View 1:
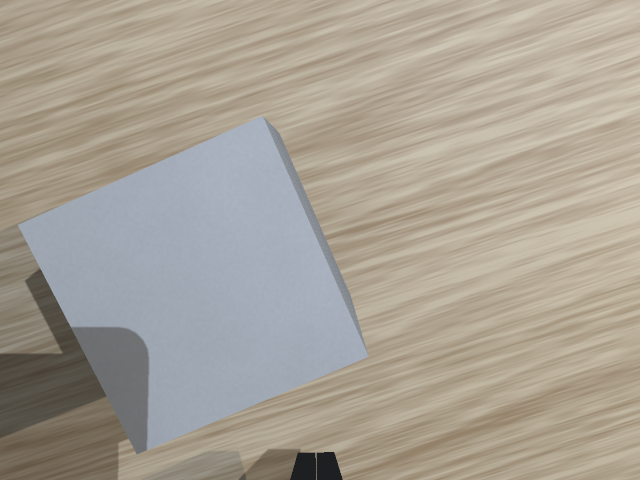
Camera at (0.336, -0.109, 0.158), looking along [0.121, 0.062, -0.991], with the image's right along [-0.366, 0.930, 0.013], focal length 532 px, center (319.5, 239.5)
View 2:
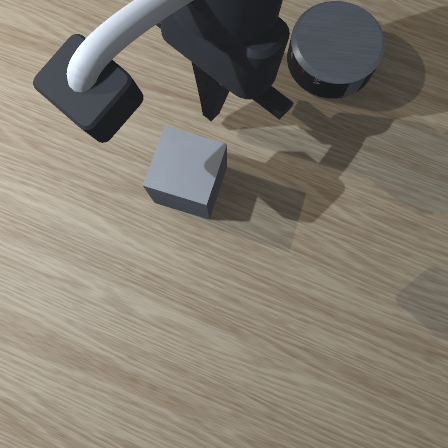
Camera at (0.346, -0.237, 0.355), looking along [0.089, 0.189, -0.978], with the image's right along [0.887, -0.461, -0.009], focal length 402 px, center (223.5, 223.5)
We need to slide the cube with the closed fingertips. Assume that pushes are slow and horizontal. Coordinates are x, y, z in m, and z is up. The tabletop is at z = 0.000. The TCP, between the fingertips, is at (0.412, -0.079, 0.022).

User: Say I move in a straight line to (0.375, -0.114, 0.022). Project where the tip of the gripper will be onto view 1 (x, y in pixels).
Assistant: (239, 299)

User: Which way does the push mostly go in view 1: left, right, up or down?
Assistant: up

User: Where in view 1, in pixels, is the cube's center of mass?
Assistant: (219, 267)

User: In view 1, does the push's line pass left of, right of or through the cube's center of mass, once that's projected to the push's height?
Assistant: Through it

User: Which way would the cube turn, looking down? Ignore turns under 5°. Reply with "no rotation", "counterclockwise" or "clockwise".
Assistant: no rotation

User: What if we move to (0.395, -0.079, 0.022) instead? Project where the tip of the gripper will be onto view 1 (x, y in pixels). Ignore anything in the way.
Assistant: (338, 413)

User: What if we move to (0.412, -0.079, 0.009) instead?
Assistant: (315, 441)

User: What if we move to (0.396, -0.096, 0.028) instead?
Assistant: (276, 404)

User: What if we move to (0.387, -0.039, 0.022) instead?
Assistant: (484, 435)
